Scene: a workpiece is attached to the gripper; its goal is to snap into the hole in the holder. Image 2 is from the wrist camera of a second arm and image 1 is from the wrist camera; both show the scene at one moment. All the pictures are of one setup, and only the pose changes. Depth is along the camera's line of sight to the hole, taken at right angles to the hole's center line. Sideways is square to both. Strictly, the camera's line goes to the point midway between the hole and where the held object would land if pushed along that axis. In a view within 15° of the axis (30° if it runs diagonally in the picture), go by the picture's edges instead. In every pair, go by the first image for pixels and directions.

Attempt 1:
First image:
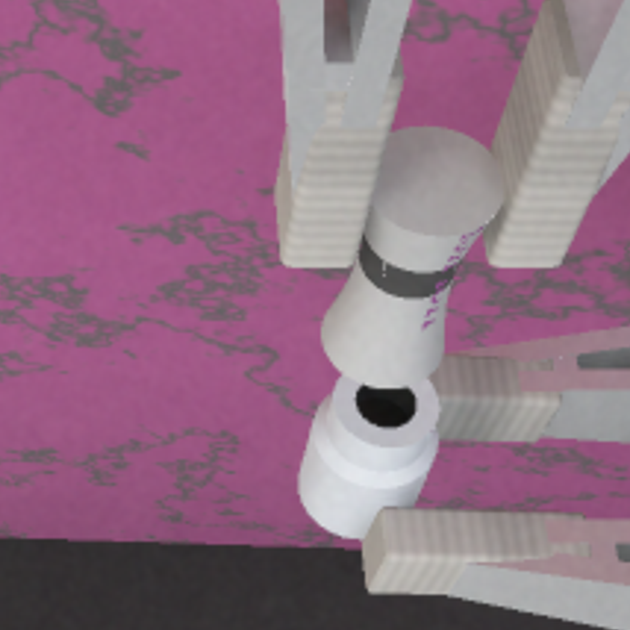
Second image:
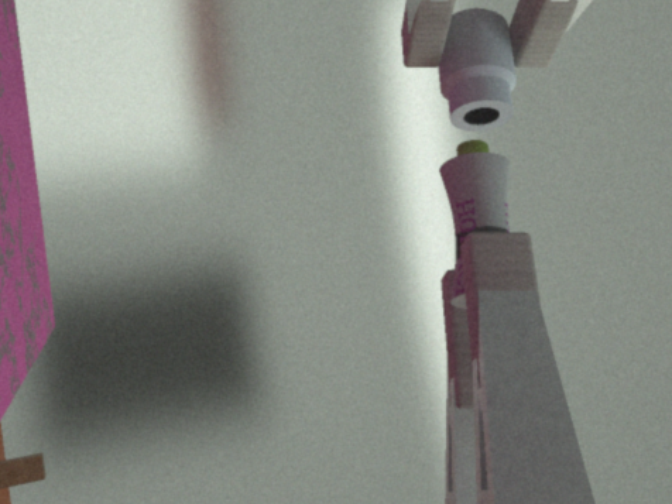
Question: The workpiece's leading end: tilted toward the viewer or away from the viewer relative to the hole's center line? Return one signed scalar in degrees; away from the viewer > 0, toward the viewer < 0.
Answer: 0
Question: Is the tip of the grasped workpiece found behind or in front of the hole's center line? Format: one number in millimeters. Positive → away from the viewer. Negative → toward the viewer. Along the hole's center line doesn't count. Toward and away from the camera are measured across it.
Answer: 1.2
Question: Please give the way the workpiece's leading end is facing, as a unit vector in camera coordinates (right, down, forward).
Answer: [0.00, 0.49, 0.87]
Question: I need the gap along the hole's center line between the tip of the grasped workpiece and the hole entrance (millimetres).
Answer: 6.2 mm

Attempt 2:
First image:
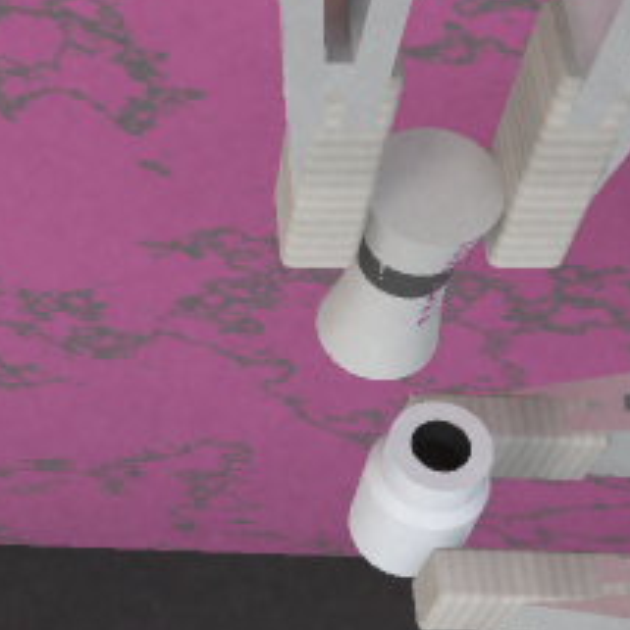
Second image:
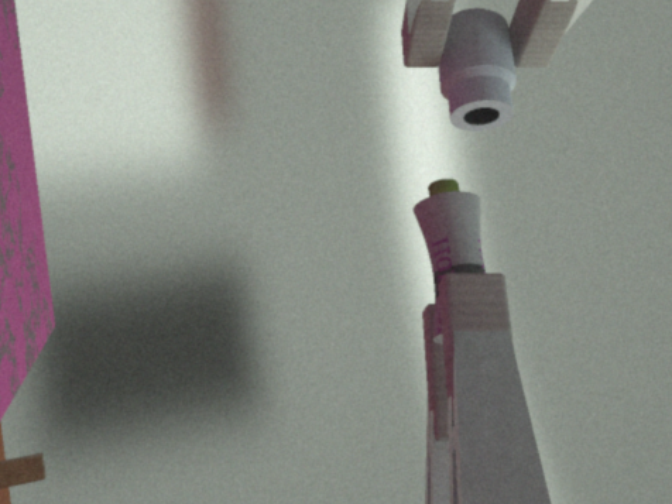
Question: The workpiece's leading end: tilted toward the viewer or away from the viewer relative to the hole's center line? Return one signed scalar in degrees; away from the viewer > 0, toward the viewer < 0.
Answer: 4
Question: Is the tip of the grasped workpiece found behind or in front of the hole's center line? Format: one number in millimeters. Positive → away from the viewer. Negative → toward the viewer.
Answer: 2.9
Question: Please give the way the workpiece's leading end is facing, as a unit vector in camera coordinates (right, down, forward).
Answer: [-0.01, 0.42, 0.91]
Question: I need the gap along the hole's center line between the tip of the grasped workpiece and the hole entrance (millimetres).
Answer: 11.4 mm
